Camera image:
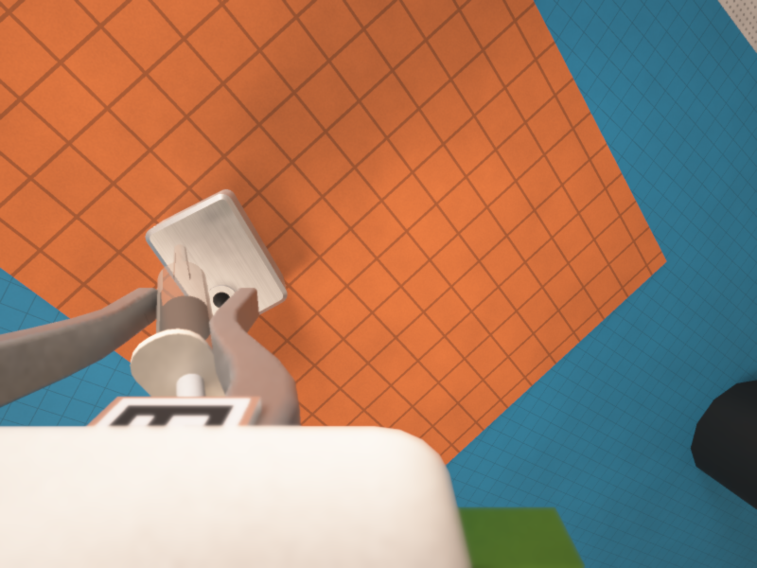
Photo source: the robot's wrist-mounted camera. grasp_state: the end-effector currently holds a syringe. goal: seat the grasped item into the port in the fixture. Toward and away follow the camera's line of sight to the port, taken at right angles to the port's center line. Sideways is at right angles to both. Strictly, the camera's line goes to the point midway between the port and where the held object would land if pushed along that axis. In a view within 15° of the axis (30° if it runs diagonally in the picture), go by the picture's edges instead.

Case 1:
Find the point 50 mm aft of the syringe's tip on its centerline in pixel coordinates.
x=186, y=331
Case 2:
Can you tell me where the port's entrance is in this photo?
x=221, y=300
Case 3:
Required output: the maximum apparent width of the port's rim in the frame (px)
18 px
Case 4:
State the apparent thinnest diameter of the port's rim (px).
16 px
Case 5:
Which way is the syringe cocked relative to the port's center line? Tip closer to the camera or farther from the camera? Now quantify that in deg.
Closer, 7 degrees
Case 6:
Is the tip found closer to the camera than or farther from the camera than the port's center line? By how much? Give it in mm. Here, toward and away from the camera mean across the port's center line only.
Closer, 15.1 mm
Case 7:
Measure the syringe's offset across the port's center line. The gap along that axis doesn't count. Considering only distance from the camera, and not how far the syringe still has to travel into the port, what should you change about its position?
Move it farther from the camera
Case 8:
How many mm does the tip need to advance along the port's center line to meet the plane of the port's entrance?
12.4 mm
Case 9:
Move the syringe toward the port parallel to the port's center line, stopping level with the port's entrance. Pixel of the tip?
x=185, y=242
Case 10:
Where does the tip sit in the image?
x=180, y=249
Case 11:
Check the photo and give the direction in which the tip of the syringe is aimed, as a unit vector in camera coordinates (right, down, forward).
[-0.40, -0.46, 0.80]
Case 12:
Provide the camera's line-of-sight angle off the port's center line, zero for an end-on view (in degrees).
18 degrees
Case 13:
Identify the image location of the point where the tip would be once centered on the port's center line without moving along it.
x=219, y=310
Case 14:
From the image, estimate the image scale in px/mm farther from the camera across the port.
2.5
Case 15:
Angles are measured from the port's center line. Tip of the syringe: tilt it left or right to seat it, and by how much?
Right by 13°
